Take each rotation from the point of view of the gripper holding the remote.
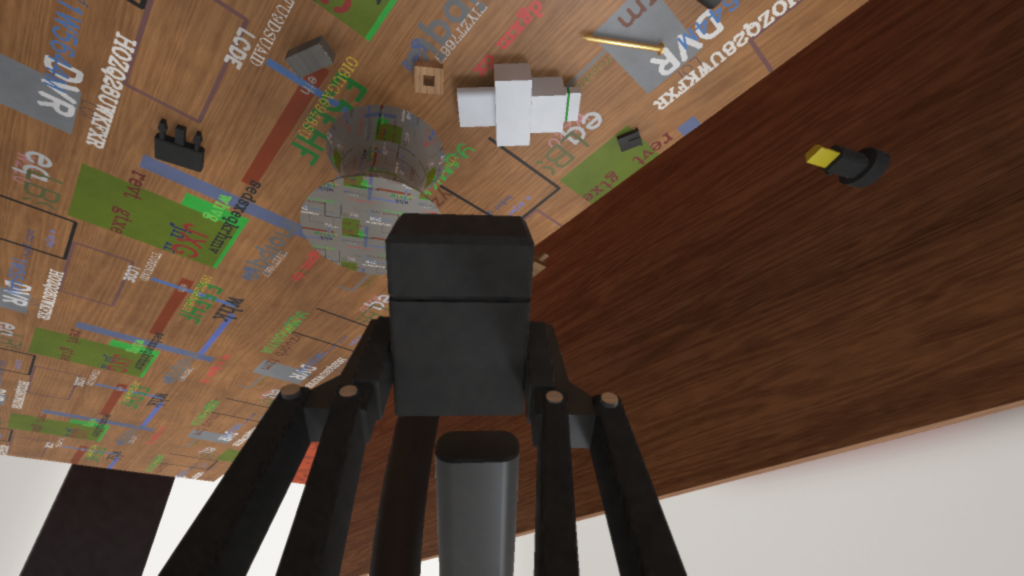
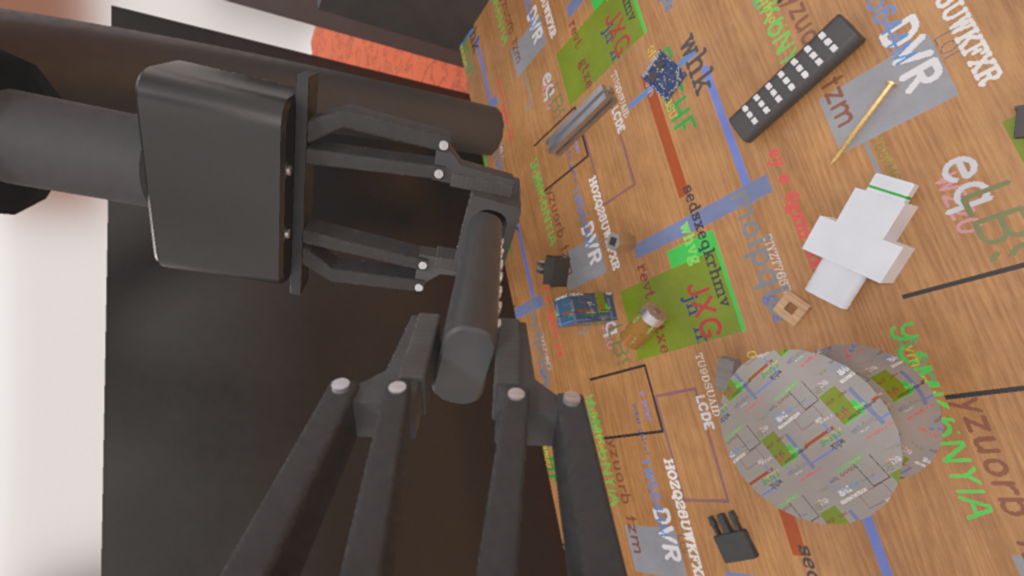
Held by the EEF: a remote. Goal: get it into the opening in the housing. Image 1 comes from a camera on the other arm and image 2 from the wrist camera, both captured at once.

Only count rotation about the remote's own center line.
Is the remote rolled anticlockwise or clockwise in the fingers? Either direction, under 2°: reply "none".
clockwise
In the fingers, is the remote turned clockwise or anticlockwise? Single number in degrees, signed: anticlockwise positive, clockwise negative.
-12
